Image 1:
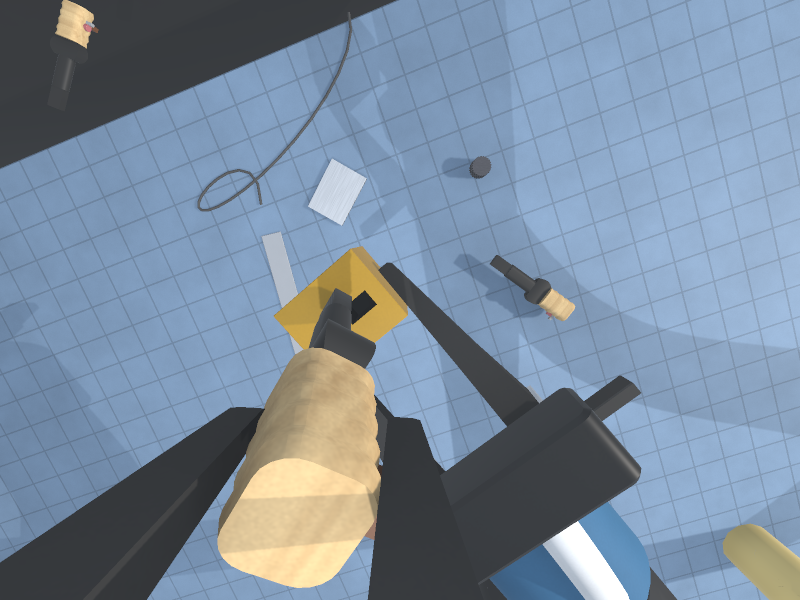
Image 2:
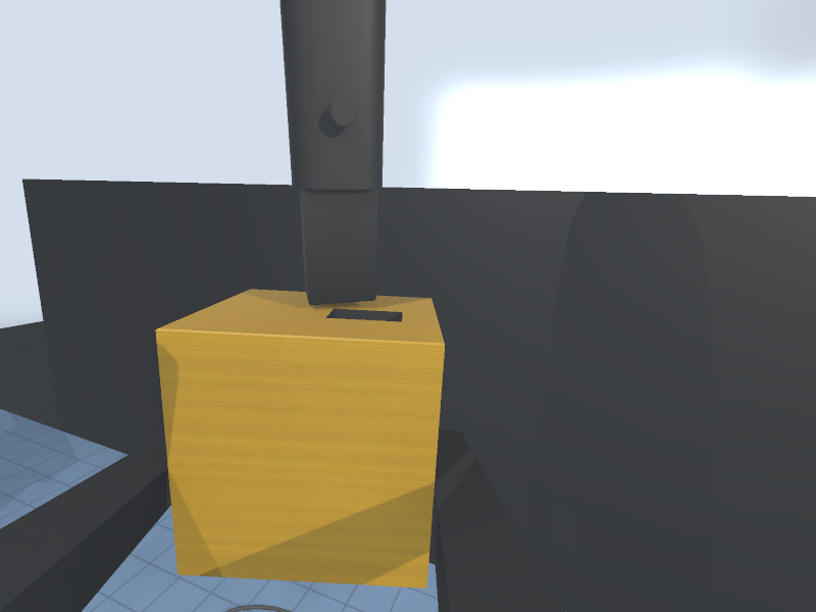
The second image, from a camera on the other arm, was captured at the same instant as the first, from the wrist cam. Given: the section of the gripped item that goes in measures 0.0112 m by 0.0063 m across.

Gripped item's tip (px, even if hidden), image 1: (335, 305)
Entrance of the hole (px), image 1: (358, 307)
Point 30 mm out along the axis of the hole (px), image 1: (345, 327)
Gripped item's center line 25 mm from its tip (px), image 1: (331, 332)
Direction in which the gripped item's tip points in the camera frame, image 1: [-0.09, -0.31, 0.95]
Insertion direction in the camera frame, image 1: [0.03, -0.17, 0.99]
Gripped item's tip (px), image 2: (340, 296)
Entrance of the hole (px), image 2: (366, 314)
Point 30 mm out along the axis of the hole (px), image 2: (372, 109)
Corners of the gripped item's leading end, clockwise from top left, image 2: (307, 292), (367, 288), (374, 300), (310, 305)
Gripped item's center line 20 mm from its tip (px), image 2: (337, 174)
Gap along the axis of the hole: 2 mm
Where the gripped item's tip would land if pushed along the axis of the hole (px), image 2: (340, 305)
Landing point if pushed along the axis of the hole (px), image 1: (336, 304)
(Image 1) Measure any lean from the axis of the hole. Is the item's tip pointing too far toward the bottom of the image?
No
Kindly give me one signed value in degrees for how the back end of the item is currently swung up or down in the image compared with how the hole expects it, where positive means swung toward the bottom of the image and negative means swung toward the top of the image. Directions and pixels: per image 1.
+8°
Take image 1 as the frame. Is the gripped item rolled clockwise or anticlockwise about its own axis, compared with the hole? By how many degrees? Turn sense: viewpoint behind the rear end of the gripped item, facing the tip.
Anticlockwise, 19°
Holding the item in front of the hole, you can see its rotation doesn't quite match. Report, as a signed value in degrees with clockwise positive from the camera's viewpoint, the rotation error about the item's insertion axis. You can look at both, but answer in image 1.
-19 degrees
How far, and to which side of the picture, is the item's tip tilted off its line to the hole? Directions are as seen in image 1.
7° to the left
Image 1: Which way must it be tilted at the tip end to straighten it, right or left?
right
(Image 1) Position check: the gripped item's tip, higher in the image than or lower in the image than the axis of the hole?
Higher
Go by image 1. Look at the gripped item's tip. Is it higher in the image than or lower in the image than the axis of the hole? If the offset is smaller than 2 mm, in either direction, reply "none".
none
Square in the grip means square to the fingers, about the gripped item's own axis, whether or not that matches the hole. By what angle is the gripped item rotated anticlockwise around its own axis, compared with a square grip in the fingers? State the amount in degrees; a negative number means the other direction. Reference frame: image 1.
-28
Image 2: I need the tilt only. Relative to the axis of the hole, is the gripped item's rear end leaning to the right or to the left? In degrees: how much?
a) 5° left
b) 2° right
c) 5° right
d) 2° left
d
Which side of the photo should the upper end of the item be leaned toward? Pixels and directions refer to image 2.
The right.
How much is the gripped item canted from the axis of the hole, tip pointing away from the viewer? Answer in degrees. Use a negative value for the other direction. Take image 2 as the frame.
11
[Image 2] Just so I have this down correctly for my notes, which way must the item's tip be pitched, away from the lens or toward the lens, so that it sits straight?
Toward
